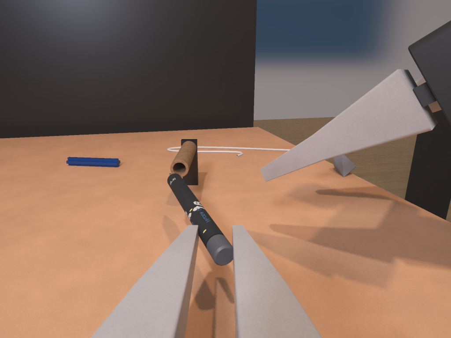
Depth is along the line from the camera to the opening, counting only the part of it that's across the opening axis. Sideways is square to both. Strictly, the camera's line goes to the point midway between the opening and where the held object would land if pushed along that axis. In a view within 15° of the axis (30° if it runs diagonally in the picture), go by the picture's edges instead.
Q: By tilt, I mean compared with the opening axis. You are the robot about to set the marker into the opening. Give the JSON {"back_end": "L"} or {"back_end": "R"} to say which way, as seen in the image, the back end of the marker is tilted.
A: {"back_end": "R"}

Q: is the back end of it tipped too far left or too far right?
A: right

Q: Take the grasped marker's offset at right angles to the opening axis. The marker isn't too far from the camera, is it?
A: No, it isn't.

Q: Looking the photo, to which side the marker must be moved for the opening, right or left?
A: Right

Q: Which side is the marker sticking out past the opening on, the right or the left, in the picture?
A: left

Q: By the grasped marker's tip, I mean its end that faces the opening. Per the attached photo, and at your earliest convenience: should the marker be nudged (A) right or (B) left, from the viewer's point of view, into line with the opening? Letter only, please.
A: A
